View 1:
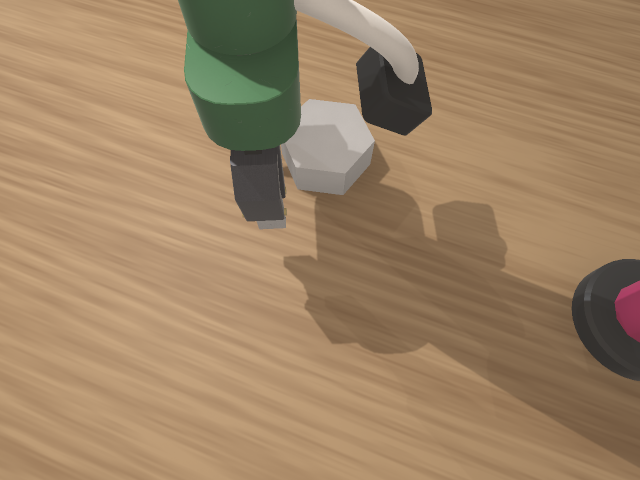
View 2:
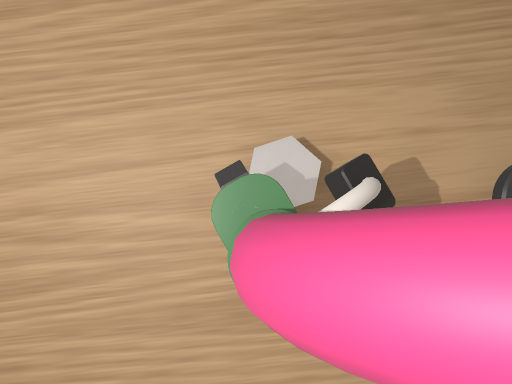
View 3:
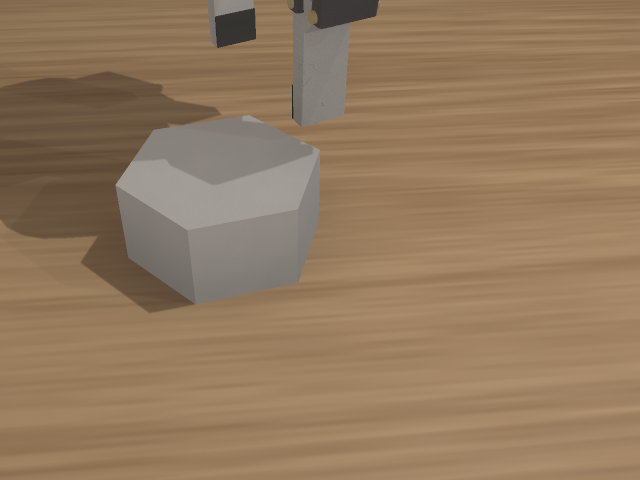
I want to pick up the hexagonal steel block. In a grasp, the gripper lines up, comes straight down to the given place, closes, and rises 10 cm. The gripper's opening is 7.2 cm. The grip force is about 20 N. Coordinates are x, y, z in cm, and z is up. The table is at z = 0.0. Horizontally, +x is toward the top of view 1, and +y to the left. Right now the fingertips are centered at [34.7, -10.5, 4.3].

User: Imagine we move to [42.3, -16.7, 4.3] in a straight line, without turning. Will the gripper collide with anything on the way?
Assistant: No.
